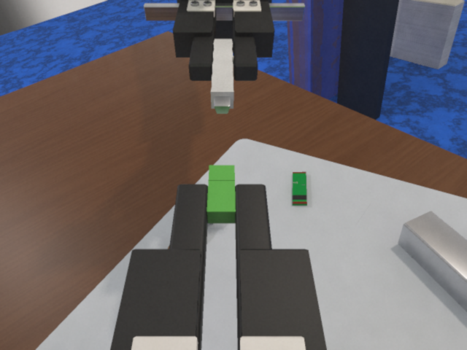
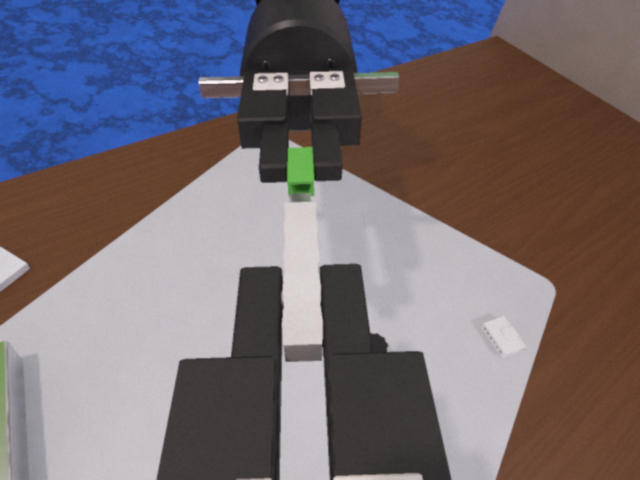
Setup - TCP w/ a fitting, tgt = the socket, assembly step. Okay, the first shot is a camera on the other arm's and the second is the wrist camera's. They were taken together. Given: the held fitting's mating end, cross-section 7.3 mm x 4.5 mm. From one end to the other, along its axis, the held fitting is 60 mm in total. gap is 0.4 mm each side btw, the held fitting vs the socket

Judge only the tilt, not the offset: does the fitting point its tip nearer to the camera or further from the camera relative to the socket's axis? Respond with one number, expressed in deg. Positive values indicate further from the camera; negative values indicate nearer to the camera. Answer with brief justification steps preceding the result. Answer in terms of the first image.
Tip at [222, 109]
50 mm back along its center line: [223, 55]
If it were straight, that would be at [223, 54]
The difference has a component of 0.3 px further from the camera
At about 1.73 px/mm, that's 0.3 / 1.73 = 0.2 mm
Its tail end leans asin(0.2 / 50) = 0° that way
Answer: 0

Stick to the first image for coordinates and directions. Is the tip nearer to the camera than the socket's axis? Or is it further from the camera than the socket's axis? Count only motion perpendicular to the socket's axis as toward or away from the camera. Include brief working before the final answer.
The first image: tip at [222, 109], socket at [222, 171]
The second image: tip at [300, 198], socket at [301, 189]
Let g be the gap along the axis, d the offset away from the first image's camera, and s the offset to the right in the first image
s ≈ -0.4 mm
In the first image it looks 27.3 mm out along the axis: 0.73 g - 0.69 d = 27.3
In the second image it looks 3.0 mm out along the axis: 0.63 g + 0.77 d + 0.03 s = 3.0
Solving: g = 23.2 mm, d = -15.0 mm
Answer: Nearer

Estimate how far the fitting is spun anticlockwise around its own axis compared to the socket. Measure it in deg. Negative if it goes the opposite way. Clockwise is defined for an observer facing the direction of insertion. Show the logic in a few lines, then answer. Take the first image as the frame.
Across its tip, its midline runs from [214, 109] to [230, 109]
Matched to the socket, that would run from [214, 109] to [230, 109]
So it's rolled about 0°
Answer: 0
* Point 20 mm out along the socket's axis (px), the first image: [222, 140]
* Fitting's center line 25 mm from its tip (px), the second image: [301, 251]
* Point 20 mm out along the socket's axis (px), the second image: [301, 223]
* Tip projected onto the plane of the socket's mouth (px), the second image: [299, 158]
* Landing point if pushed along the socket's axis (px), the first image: [221, 145]

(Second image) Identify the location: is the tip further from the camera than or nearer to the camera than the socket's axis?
Nearer

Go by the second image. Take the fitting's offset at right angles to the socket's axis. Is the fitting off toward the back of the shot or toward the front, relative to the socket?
Toward the front
